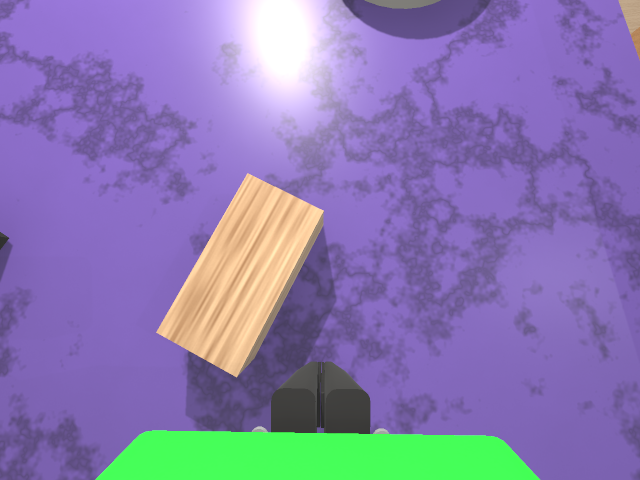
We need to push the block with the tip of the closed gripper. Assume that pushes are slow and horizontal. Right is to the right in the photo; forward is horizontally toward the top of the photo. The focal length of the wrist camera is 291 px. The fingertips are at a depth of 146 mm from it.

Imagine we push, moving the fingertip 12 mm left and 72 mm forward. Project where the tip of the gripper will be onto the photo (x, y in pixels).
(298, 234)

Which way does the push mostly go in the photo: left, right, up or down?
up

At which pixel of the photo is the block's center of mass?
(251, 271)

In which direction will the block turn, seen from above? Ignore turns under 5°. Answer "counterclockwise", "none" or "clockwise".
counterclockwise
